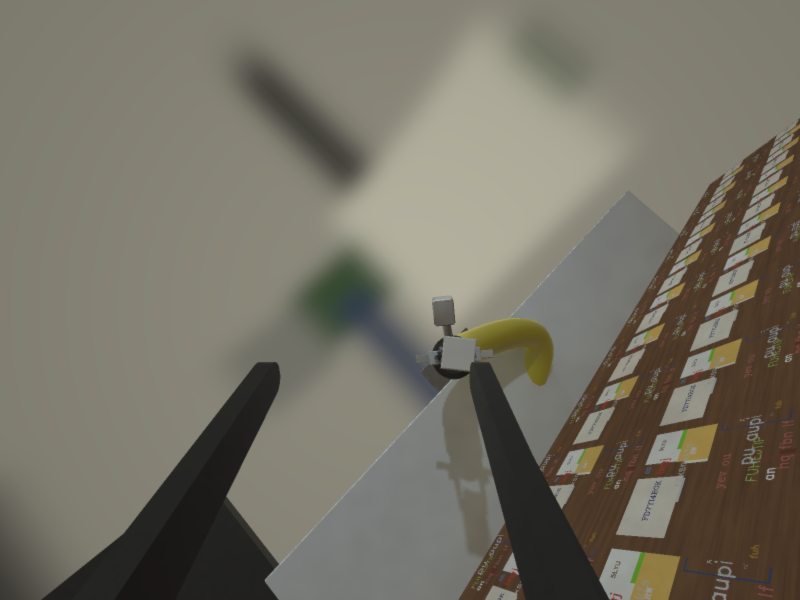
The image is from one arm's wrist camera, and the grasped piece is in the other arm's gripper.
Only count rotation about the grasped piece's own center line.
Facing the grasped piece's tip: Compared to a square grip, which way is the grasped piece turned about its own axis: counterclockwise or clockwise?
Clockwise

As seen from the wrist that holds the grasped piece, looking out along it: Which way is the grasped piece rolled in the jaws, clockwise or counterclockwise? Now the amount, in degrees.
11° counterclockwise
